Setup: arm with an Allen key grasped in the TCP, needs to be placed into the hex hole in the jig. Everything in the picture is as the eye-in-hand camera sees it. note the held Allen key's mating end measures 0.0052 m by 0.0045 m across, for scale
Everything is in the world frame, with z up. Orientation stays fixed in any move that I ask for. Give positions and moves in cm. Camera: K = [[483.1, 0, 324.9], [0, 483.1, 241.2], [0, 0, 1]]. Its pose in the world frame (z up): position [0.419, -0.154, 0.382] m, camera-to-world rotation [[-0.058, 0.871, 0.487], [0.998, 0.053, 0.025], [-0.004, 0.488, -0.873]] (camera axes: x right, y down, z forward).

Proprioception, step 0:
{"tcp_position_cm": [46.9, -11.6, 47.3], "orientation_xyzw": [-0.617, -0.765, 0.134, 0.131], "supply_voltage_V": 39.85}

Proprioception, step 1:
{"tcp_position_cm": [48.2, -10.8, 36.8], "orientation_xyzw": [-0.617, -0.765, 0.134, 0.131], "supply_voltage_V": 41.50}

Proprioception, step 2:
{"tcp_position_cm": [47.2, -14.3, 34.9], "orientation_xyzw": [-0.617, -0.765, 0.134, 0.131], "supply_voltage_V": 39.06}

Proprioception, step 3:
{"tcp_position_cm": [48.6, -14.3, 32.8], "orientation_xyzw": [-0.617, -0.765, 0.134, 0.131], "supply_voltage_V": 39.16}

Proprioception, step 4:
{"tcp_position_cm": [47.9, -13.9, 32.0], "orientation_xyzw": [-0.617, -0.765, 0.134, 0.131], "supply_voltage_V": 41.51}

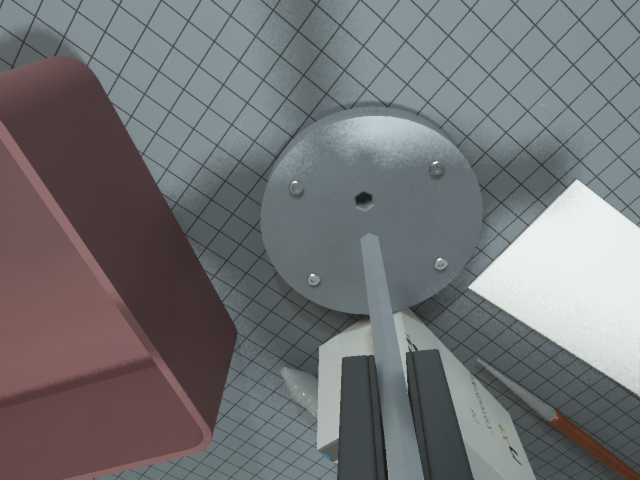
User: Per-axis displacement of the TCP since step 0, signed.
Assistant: [1.0, -2.3, -15.3]
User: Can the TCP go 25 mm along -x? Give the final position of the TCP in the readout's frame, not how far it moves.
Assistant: [45.4, -13.9, 32.0]
